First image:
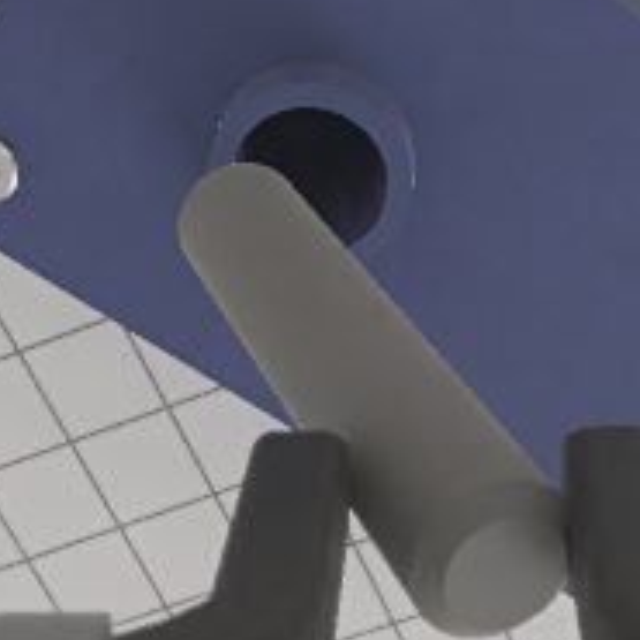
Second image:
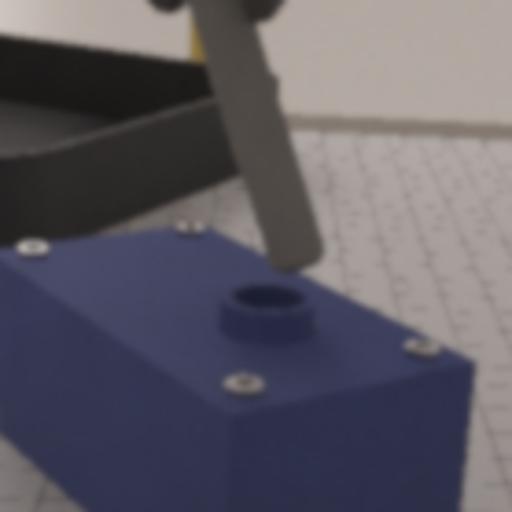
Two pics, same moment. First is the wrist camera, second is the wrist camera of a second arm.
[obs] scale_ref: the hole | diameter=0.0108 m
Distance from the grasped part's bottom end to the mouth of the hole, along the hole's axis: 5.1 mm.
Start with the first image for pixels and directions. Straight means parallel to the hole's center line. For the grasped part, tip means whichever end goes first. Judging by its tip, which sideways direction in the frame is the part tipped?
Left

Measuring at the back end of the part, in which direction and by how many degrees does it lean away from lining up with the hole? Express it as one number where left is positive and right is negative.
-20.7°

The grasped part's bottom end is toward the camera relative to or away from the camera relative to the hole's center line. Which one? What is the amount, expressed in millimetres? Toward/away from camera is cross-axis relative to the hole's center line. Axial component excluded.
away, 1.7 mm

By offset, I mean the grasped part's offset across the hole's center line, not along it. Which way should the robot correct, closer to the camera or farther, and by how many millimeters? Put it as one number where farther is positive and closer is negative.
-1.7 mm
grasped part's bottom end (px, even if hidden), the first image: [235, 217]
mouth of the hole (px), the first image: [309, 183]
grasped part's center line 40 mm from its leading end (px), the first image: [461, 515]
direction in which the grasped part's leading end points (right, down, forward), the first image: [-0.36, -0.46, 0.81]
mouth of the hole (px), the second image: [268, 297]
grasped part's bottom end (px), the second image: [301, 267]
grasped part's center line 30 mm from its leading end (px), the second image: [237, 63]
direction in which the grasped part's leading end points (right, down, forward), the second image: [0.29, 0.93, 0.23]
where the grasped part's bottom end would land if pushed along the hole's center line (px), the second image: [299, 301]
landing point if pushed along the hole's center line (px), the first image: [243, 189]
